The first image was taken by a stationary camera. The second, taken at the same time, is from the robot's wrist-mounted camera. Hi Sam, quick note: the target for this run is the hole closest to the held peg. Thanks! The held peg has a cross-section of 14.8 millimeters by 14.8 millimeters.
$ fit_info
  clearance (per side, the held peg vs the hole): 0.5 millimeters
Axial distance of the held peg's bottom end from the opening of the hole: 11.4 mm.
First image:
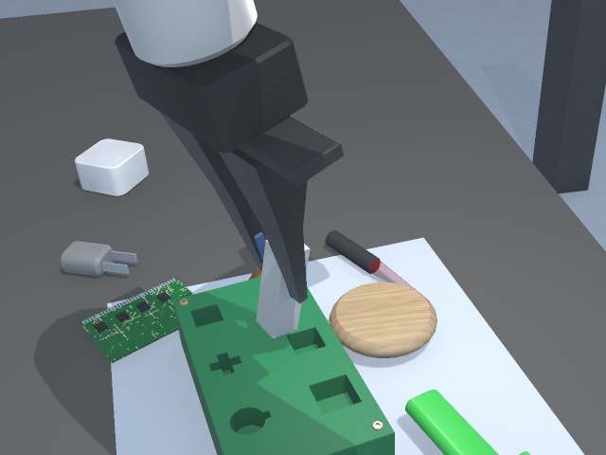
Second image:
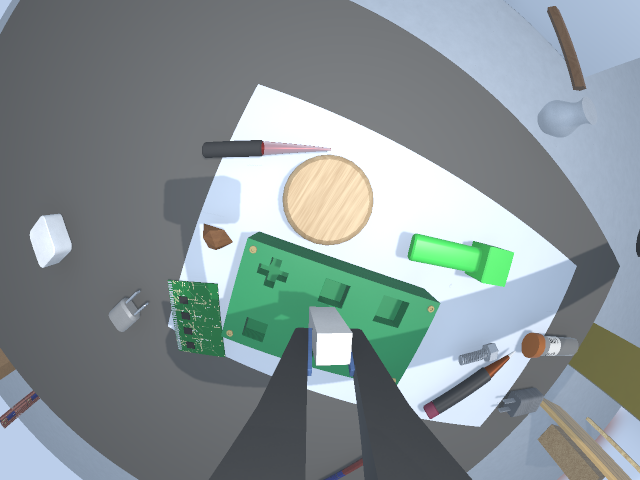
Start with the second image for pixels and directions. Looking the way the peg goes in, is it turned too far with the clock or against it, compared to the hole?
Against it
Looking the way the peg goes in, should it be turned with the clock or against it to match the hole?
With it
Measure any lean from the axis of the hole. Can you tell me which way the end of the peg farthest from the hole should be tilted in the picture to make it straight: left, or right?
Left
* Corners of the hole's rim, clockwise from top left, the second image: (326, 278), (350, 286), (341, 308), (317, 301)
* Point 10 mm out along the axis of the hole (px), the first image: (304, 325)
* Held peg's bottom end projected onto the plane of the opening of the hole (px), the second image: (321, 311)
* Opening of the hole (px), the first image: (305, 340)
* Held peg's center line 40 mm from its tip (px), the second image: (331, 342)
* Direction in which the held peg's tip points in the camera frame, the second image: [-0.10, 0.01, 0.99]
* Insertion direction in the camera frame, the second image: [0.00, -0.15, 0.99]
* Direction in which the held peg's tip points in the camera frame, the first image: [-0.13, 0.84, 0.52]
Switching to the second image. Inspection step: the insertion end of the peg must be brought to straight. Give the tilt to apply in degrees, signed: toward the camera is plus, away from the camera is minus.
9°
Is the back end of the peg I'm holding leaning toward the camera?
Yes.
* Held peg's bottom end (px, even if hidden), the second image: (321, 318)
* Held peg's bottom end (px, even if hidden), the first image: (276, 325)
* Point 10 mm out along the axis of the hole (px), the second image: (334, 299)
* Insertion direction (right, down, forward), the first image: [0.07, 0.84, 0.54]
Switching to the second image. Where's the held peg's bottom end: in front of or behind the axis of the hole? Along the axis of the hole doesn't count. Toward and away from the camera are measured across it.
Behind
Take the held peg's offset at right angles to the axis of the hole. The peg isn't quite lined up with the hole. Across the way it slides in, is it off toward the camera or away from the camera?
away
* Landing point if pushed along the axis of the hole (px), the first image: (278, 343)
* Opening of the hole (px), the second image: (333, 294)
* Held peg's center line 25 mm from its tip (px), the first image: (282, 285)
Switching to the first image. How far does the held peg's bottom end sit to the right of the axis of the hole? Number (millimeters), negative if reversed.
-13.7
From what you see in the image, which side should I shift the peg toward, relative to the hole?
The right
